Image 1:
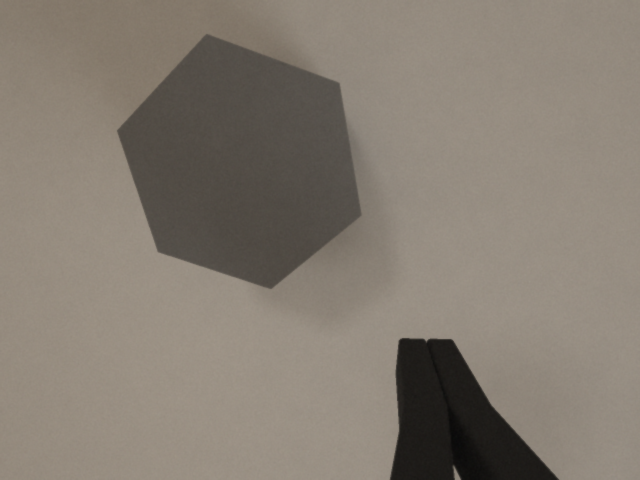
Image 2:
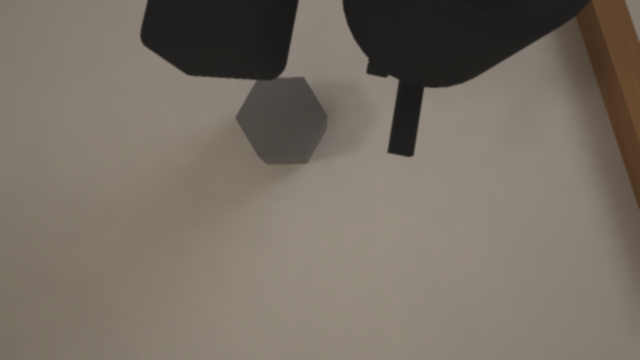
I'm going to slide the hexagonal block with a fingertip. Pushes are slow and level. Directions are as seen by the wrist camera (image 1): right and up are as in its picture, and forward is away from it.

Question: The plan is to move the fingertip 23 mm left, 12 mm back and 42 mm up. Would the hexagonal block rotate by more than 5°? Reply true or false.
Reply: true
